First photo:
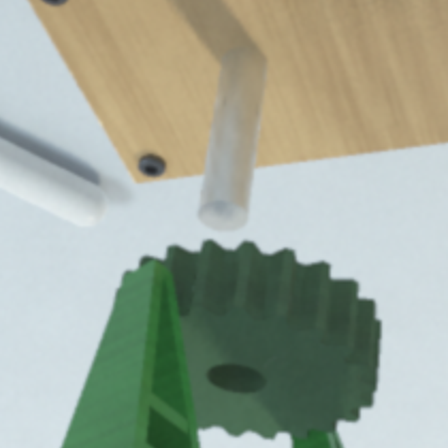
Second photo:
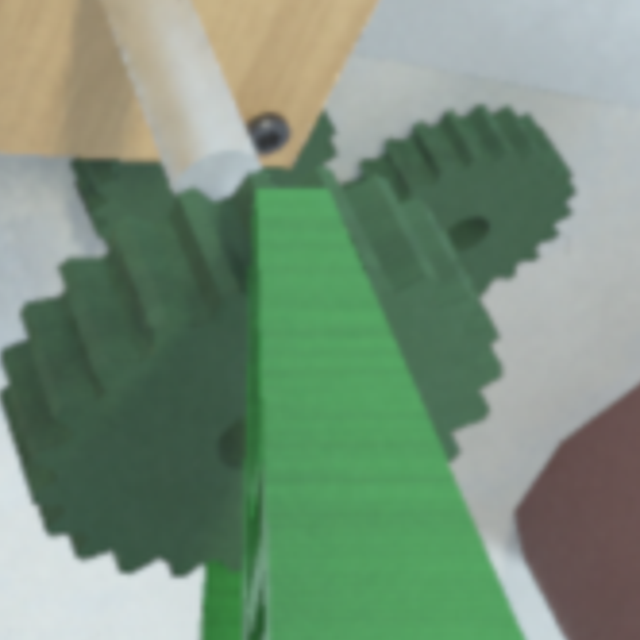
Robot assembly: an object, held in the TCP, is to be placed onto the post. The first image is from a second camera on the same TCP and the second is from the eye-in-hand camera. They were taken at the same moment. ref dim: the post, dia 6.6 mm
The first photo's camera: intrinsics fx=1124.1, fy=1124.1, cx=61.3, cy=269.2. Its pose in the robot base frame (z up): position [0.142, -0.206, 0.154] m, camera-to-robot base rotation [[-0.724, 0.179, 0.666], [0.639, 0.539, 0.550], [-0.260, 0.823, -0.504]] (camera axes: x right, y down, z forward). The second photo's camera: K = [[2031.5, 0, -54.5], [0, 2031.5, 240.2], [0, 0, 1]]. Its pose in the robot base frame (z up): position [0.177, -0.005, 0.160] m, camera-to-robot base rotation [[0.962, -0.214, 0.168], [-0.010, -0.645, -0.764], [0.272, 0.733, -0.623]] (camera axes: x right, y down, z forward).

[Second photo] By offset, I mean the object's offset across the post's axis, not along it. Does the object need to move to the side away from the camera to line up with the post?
Yes

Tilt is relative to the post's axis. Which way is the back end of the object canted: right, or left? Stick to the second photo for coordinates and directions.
It's canted right.
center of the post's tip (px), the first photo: [222, 216]
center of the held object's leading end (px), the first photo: [245, 315]
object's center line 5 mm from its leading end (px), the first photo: [240, 351]
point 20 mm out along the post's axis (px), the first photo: [203, 348]
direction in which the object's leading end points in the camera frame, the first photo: [0.21, -0.83, 0.52]
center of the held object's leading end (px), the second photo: [226, 334]
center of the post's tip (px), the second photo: [218, 182]
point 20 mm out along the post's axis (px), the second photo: [304, 395]
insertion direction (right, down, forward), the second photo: [-0.20, -0.73, 0.65]
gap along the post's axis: 15.3 mm
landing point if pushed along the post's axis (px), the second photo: [165, 173]
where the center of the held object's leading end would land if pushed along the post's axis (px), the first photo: [257, 215]
